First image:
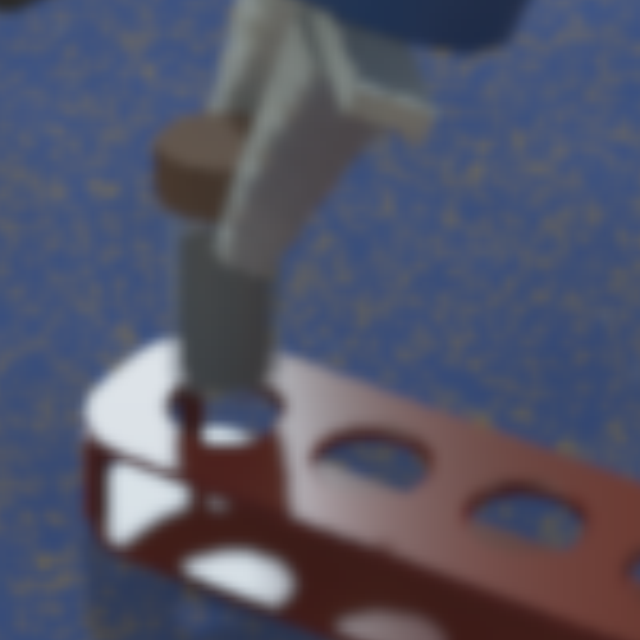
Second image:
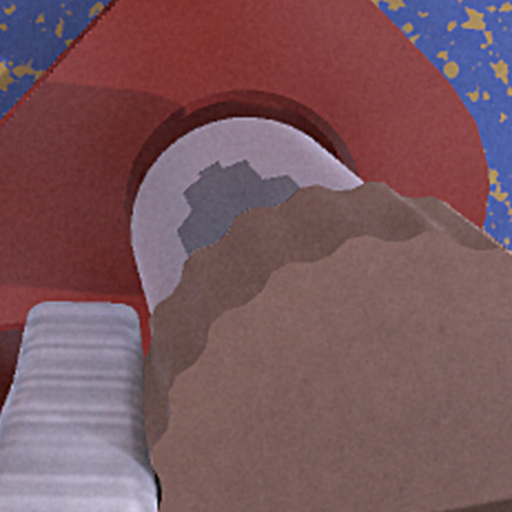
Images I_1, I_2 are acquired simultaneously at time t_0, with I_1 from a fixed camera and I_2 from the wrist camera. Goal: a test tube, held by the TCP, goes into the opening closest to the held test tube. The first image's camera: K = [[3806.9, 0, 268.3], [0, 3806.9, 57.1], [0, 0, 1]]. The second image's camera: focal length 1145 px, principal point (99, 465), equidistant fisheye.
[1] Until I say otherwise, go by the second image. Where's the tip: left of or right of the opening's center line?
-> Left

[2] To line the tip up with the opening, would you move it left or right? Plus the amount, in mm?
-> Right, 0.8 mm

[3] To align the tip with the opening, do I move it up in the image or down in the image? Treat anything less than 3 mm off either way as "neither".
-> neither

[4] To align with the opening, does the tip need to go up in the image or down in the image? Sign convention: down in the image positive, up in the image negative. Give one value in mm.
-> 0.0

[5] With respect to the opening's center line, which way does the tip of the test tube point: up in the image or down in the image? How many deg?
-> 0°

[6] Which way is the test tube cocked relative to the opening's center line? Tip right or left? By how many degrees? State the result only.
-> Left, 5°

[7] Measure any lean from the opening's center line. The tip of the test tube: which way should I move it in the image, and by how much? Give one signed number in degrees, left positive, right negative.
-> -5°
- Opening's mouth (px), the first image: (224, 405)
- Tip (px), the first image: (225, 376)
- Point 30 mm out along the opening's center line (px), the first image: (225, 263)
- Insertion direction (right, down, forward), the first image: [-0.01, 0.88, 0.48]
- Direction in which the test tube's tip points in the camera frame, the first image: [-0.01, 0.92, 0.40]
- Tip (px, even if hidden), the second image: (242, 225)
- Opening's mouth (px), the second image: (244, 208)
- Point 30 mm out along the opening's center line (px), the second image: (283, 310)
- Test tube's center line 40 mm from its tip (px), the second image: (359, 411)
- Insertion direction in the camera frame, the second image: [0.03, -0.44, 0.90]
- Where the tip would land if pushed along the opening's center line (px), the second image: (235, 207)
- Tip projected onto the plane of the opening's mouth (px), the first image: (224, 408)
